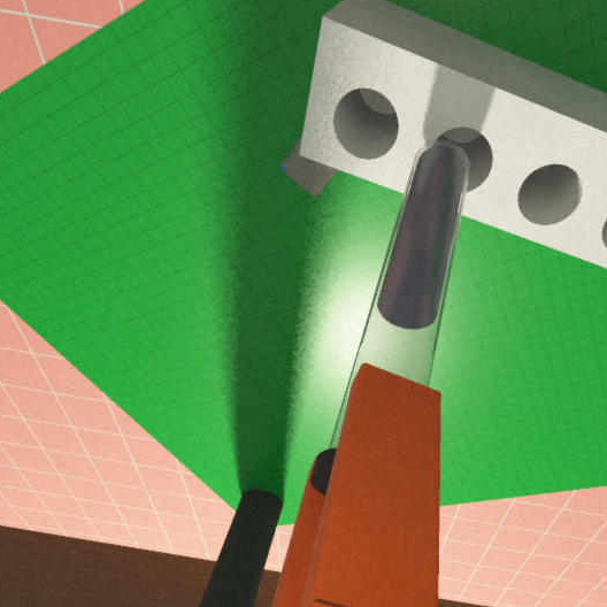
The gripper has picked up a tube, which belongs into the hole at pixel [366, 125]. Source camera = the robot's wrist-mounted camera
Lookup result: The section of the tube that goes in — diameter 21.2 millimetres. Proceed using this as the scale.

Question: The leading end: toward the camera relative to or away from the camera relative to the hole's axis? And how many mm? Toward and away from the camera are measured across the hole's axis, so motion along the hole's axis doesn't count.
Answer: away, 1.3 mm
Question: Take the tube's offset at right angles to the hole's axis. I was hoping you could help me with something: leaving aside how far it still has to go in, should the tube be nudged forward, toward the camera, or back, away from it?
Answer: forward
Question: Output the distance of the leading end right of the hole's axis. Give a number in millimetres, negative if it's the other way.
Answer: 31.0
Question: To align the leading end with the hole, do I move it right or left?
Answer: left
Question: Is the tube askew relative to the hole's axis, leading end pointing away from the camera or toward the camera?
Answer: toward
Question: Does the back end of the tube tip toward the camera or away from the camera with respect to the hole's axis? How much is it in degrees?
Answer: away, 14°
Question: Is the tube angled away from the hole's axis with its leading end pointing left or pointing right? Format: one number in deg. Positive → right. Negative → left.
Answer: 1
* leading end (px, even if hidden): [441, 166]
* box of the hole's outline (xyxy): [333, 88, 398, 159]
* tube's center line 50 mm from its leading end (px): [418, 261]
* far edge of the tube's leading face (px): [434, 187]
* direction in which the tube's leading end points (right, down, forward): [0.19, -0.83, 0.52]
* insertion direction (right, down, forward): [0.11, -0.70, 0.70]
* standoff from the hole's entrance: 9.8 mm
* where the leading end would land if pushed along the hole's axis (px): [443, 156]
